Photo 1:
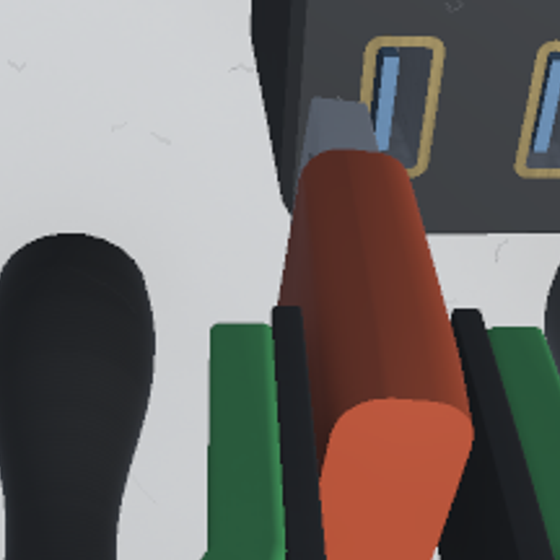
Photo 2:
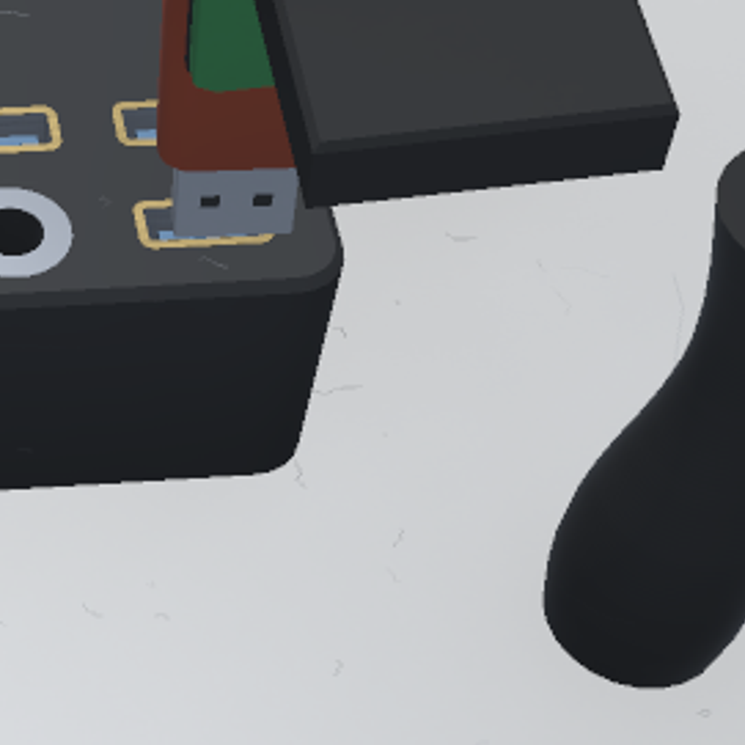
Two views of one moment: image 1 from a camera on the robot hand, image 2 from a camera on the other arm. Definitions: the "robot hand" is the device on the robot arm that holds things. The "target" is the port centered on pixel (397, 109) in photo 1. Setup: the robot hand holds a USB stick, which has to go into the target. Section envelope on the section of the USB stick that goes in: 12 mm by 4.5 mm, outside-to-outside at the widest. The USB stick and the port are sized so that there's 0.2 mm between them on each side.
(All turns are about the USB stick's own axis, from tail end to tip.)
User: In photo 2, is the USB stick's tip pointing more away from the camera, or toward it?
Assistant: away

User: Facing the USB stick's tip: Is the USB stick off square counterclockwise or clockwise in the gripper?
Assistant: counterclockwise
